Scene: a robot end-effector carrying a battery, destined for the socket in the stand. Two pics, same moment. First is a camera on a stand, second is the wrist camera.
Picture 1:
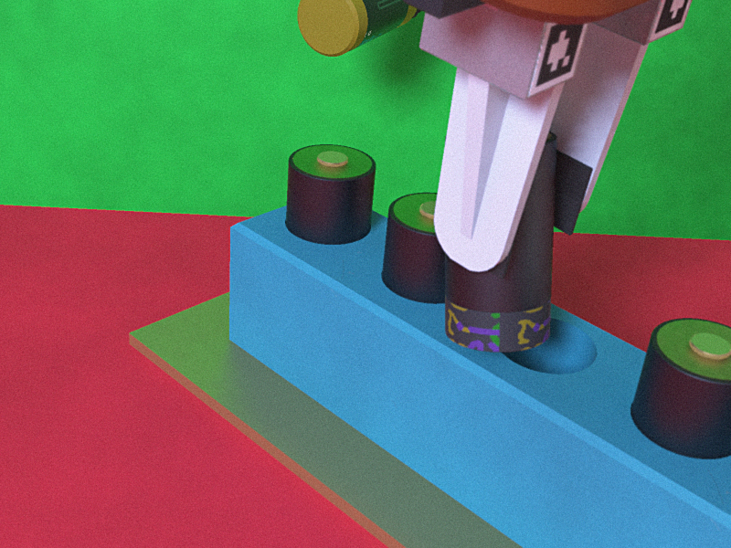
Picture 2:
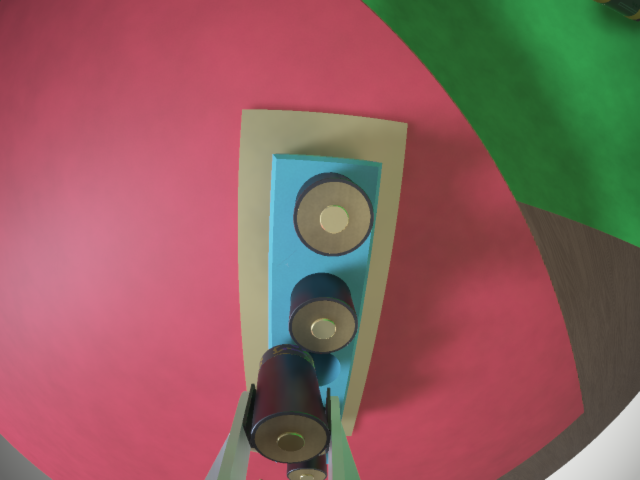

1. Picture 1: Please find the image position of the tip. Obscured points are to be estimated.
(497,332)

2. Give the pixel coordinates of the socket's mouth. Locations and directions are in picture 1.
(545,343)

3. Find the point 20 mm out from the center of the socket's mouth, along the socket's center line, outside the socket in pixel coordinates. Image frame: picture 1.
(559,277)

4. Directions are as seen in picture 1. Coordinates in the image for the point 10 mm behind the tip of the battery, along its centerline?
(497,295)

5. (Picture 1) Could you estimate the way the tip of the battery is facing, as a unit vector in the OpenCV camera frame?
[0.03, 0.94, 0.33]

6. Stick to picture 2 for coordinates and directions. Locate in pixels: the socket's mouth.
(314,369)

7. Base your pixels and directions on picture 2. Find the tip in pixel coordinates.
(286,367)

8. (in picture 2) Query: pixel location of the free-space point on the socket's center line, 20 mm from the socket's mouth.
(315,398)

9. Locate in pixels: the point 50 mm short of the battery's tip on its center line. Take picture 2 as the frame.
(290,440)

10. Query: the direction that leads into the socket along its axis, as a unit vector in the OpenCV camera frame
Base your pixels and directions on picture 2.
[-0.04, -0.30, 0.95]

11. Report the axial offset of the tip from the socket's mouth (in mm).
6.0 mm

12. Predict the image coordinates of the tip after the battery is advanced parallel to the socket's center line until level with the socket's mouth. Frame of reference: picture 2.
(287,359)

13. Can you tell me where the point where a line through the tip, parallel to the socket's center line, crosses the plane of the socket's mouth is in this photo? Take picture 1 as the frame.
(493,352)

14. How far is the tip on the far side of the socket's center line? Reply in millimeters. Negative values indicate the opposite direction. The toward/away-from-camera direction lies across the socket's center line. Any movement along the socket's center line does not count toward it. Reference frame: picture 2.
-6.5

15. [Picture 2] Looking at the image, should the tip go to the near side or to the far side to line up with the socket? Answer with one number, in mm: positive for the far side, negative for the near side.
6.5

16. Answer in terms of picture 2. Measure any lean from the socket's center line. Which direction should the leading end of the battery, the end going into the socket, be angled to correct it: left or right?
right

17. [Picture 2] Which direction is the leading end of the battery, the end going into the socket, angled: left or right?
left

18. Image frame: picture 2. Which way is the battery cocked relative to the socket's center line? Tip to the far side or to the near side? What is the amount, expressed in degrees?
far side, 12.3°

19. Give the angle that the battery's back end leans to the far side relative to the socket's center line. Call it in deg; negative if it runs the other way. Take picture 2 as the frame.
-12.3

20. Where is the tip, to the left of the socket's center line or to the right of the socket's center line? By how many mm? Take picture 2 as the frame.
left, 13.6 mm

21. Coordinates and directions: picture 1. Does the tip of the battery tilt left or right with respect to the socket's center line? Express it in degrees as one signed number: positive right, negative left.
8.4

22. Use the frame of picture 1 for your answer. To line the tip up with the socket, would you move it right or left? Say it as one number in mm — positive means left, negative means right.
-12.4

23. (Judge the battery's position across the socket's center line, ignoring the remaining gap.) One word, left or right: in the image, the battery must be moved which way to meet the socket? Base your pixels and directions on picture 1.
right
